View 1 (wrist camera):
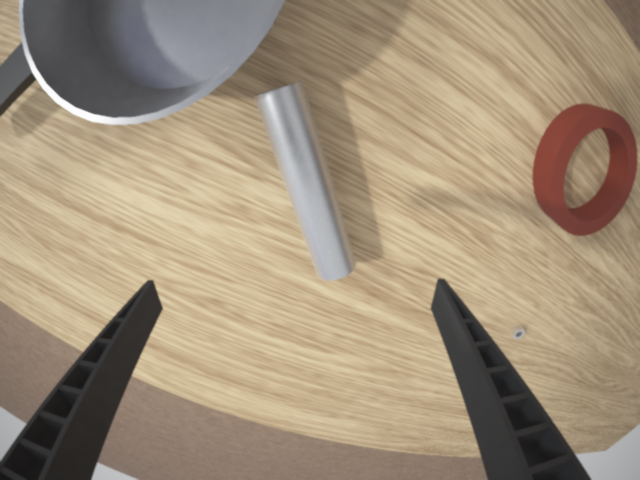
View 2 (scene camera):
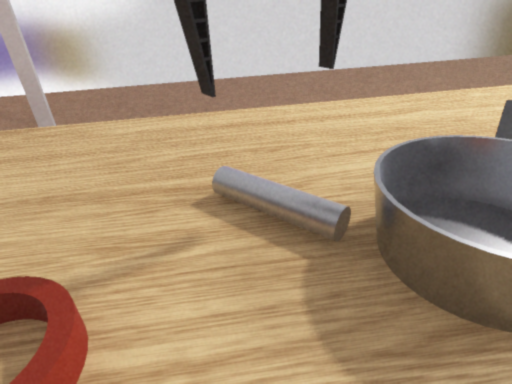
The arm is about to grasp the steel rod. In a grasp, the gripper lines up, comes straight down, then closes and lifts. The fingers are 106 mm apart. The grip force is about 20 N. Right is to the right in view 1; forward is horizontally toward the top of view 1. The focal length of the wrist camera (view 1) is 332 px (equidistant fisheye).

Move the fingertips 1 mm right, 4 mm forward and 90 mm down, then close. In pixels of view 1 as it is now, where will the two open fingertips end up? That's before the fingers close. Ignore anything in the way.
[217, 196] and [391, 194]

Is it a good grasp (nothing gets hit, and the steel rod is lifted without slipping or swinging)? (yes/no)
no
